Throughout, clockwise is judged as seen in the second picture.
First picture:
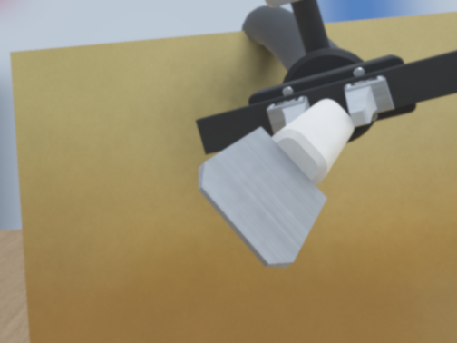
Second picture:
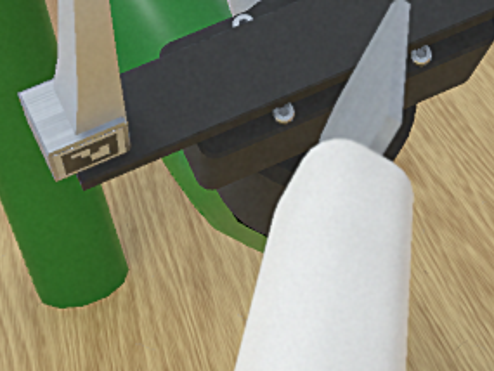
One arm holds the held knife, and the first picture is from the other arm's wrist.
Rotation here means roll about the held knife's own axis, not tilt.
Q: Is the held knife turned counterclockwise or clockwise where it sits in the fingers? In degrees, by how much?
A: clockwise, 27.8 degrees
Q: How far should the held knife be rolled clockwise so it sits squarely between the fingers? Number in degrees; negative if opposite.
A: -27.8
